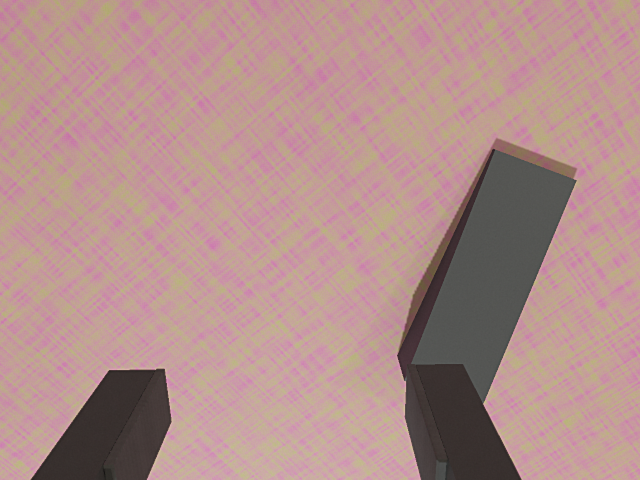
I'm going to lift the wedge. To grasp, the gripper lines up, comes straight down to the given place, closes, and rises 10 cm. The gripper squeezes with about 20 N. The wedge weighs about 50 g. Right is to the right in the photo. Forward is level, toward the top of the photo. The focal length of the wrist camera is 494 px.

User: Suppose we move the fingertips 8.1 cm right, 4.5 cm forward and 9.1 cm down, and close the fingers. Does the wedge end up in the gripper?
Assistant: No

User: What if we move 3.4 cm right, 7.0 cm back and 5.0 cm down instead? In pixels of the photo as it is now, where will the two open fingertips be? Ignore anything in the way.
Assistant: [299, 466] and [457, 463]

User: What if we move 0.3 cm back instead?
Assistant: [169, 402] and [404, 398]

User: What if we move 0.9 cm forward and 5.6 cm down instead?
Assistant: [208, 284] and [381, 281]
